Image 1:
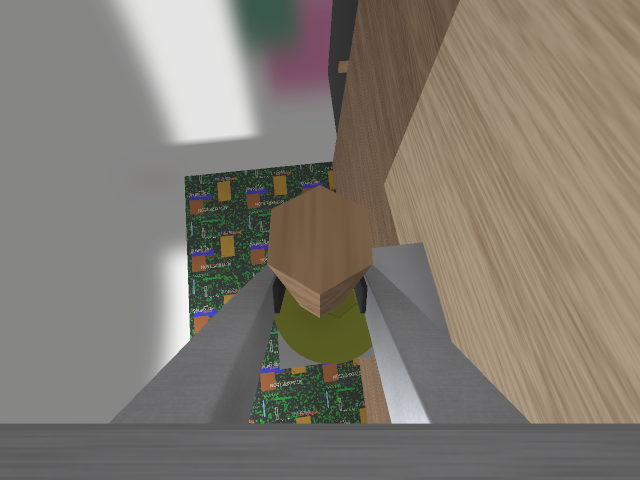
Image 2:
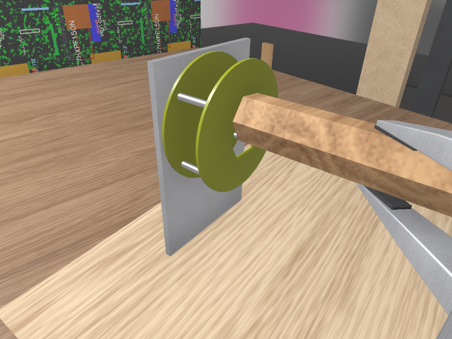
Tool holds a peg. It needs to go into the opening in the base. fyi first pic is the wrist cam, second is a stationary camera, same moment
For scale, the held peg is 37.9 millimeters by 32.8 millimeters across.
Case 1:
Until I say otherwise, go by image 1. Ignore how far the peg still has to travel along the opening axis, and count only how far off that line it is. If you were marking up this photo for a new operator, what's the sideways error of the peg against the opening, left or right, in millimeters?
Left, 14 mm

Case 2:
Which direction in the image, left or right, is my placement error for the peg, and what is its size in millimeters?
Left, 14 mm

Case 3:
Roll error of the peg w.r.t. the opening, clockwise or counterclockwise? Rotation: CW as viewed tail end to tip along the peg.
Clockwise

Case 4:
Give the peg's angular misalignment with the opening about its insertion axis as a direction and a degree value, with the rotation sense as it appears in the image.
clockwise 7.0 deg

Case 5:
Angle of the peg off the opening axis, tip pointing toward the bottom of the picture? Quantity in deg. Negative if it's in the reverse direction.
0.0

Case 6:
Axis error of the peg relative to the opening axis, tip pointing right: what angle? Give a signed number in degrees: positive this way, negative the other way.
0.0

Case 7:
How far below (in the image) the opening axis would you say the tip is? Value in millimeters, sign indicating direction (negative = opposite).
1

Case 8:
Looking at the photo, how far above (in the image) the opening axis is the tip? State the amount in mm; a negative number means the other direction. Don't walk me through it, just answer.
-1
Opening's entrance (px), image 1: (335, 294)
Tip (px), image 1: (320, 295)
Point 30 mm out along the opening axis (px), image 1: (337, 288)
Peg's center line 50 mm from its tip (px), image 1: (320, 285)
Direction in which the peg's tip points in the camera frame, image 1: [0.00, 0.35, 0.94]
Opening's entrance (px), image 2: (246, 133)
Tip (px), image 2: (247, 116)
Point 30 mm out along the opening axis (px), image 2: (280, 145)
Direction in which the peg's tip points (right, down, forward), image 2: [-0.79, -0.34, 0.51]
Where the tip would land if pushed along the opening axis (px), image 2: (247, 116)
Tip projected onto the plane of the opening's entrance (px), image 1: (320, 295)
